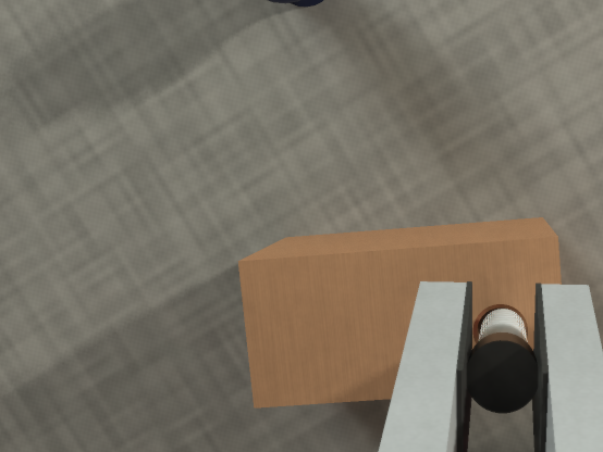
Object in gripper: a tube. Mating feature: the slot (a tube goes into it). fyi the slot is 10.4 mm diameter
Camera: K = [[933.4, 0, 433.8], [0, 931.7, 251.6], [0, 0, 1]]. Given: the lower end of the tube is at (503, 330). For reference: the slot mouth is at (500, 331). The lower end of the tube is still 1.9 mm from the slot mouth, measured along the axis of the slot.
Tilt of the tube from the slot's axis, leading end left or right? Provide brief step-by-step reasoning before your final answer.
Leading end at (503, 330)
50 mm back along its center line: (502, 367)
If it were straight, that would be at (510, 390)
The difference has a component of 7.8 px left
At about 5.95 px/mm, that's 7.8 / 5.95 = 1.3 mm
Its rear end leans asin(1.3 / 50) = 1° that way, so its leading end points right
So: Right
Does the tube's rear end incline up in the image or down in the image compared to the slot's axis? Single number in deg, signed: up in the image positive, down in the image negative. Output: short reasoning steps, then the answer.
Leading end at (503, 330)
50 mm back along its center line: (502, 367)
If it were straight, that would be at (510, 390)
The difference has a component of 22.4 px up in the image
At about 5.78 px/mm, that's 22.4 / 5.78 = 3.9 mm
Its rear end leans asin(3.9 / 50) = 4° that way, so its leading end points down in the image
So: 4
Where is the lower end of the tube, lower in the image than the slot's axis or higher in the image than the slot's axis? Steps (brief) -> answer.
Leading end at (503, 330), slot at (500, 331)
Gap along the axis ≈ 1.9 mm
Pushed straight in, it lands at (502, 328)
Its miss has a component of 2.9 px up in the image
Scale that way ≈ 4.38 px/mm
Offset = 2.9 / 4.38 = 0.7 mm
So: Higher
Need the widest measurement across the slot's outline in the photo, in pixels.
46
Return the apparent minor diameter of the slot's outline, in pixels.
45
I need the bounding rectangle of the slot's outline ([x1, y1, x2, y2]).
[477, 308, 523, 353]
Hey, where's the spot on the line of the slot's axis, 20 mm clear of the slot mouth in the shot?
(502, 351)
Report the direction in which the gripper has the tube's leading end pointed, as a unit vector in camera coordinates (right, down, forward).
[0.08, -0.04, 1.00]
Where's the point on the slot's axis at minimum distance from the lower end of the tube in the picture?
(500, 333)
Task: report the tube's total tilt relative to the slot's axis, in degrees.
5
